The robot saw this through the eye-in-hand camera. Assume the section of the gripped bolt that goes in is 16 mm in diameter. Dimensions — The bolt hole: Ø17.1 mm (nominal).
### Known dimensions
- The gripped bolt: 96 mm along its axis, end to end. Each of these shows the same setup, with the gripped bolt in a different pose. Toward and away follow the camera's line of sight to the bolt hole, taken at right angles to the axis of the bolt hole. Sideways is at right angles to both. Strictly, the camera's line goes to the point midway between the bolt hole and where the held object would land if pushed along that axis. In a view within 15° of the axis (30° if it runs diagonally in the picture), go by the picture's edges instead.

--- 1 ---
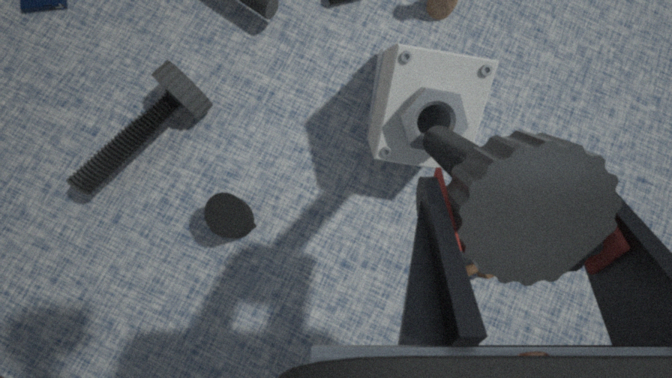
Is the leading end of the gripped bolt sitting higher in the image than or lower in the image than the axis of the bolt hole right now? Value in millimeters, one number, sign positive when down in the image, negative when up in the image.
9.1
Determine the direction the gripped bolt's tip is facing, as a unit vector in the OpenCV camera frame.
[0.03, -0.34, 0.94]

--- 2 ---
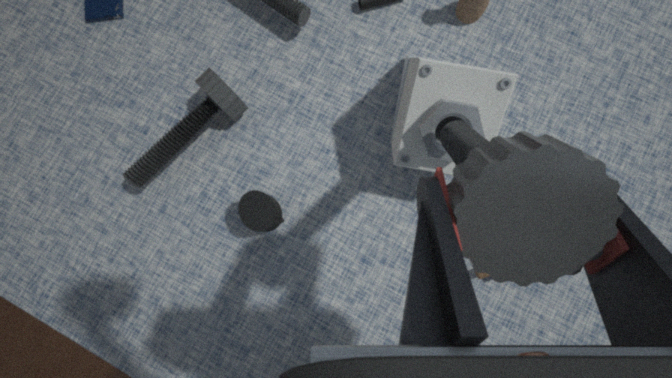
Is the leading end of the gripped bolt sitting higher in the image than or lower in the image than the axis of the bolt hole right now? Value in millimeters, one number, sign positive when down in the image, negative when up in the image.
-0.5
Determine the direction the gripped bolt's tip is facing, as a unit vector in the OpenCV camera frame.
[0.13, -0.36, 0.92]

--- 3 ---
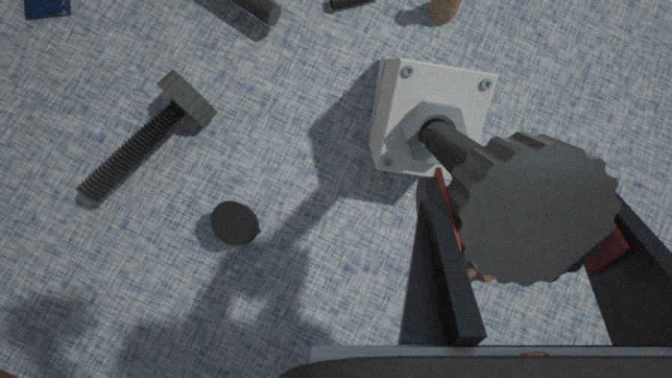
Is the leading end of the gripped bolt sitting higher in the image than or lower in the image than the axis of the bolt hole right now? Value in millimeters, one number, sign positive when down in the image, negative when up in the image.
0.0
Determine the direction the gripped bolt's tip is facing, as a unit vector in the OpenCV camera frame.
[0.03, -0.36, 0.93]

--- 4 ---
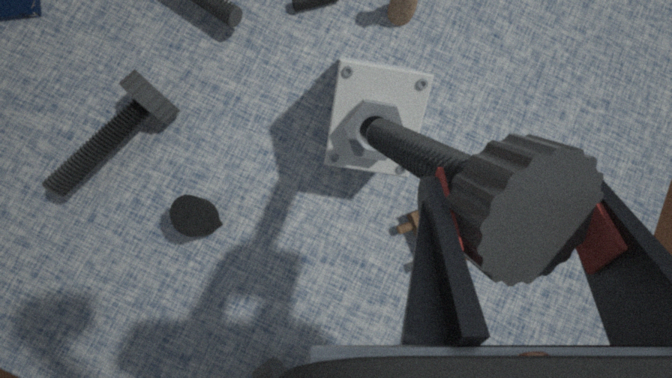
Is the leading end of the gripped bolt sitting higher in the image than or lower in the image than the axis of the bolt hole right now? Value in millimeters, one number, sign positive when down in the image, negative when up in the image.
-2.9
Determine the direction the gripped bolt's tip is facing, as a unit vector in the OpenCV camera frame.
[-0.31, -0.37, 0.88]

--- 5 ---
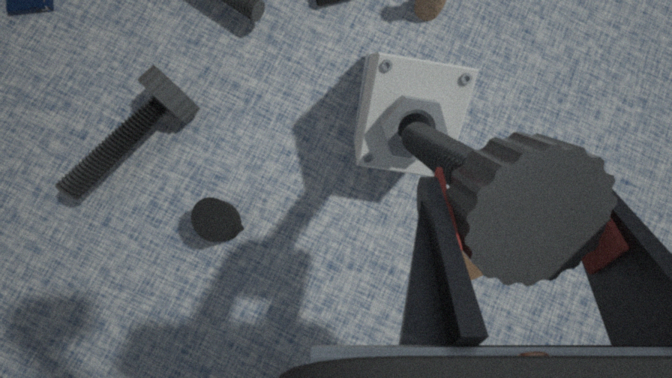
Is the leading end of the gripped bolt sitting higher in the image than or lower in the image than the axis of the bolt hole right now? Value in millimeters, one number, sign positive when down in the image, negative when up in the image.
2.8
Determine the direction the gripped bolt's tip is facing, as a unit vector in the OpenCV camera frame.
[-0.10, -0.36, 0.93]

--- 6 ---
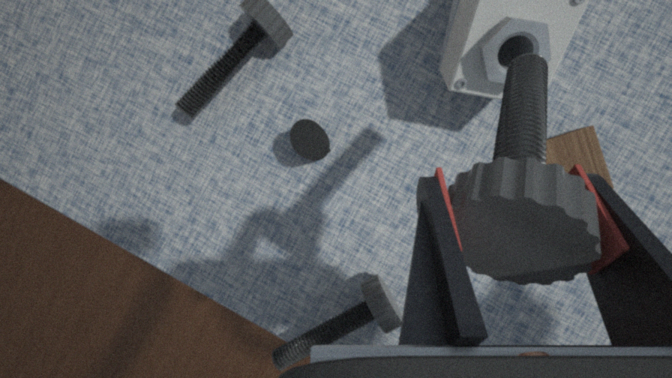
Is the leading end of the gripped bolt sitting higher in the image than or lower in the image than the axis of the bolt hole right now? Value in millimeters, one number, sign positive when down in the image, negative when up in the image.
1.3
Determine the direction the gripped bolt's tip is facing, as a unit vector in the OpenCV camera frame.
[0.39, -0.70, 0.60]

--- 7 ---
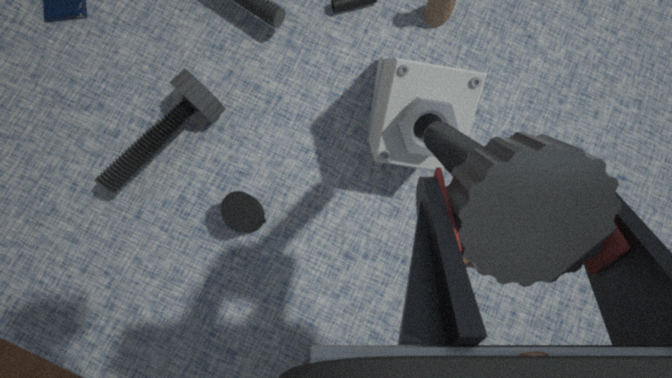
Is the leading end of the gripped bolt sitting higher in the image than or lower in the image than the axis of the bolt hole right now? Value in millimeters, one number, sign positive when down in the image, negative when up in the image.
-0.2
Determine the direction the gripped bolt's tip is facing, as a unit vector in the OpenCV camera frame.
[0.03, -0.36, 0.93]

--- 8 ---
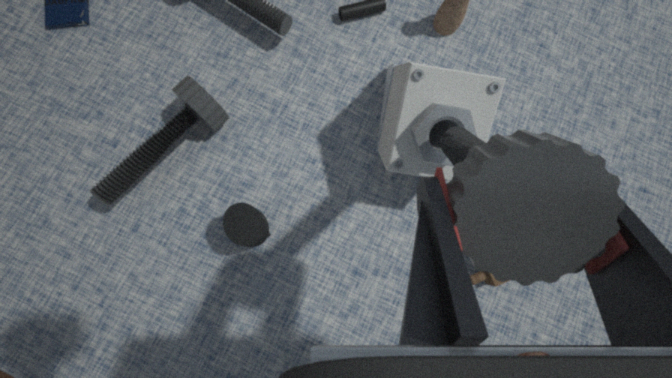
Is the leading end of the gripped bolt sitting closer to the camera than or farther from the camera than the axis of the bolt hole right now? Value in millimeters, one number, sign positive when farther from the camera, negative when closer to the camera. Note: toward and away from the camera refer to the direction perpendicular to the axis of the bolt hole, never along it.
3.1
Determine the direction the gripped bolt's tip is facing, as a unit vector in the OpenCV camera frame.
[0.13, -0.33, 0.94]
